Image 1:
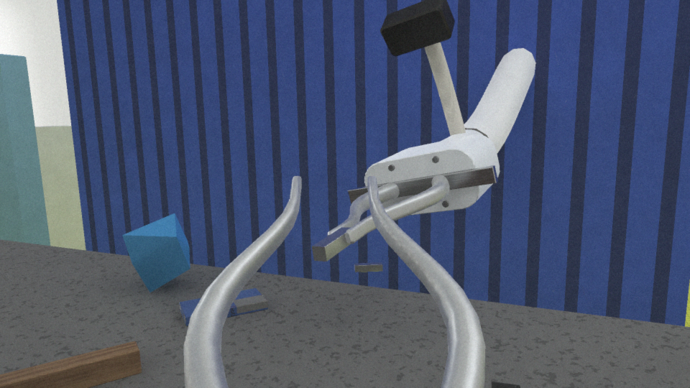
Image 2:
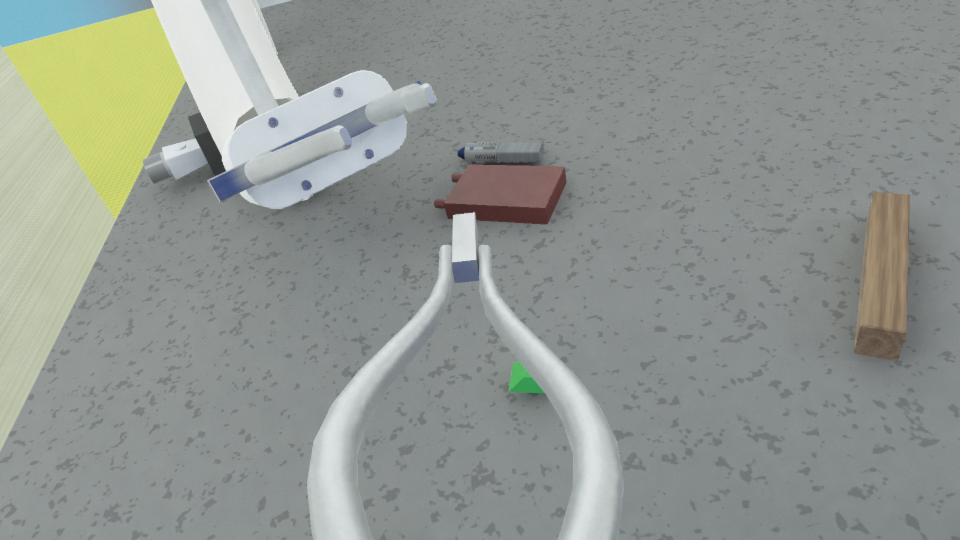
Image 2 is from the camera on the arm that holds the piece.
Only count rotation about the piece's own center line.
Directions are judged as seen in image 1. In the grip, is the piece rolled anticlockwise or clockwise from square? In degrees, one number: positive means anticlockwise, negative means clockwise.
-7
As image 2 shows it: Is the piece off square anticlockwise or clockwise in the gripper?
anticlockwise
